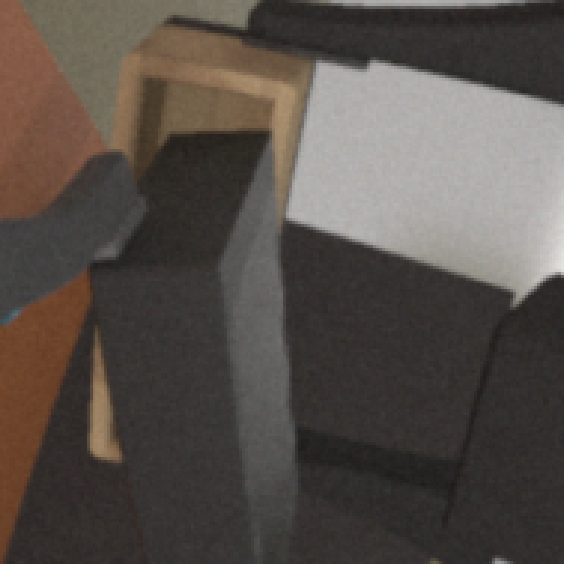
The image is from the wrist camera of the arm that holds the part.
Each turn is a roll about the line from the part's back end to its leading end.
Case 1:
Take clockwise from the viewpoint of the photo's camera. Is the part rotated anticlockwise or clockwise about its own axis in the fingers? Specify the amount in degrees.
clockwise, 10°
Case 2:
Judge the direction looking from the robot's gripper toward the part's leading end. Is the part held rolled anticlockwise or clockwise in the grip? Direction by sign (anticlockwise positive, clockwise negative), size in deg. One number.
-10
